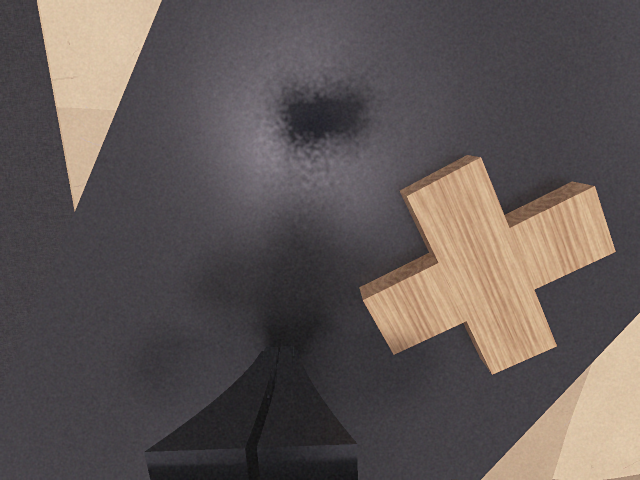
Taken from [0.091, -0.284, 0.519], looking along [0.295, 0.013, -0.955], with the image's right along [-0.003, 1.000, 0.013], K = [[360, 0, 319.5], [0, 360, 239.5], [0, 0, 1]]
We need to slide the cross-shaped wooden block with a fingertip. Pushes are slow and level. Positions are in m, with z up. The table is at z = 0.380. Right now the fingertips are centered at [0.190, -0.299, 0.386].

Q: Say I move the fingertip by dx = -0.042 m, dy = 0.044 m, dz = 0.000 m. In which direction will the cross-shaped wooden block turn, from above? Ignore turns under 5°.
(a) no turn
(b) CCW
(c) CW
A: c

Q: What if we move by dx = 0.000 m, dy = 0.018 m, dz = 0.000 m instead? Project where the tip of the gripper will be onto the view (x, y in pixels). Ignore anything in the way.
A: [322, 366]

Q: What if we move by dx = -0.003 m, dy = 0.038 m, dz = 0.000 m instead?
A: [368, 360]

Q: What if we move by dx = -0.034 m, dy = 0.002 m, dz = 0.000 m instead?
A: [283, 296]
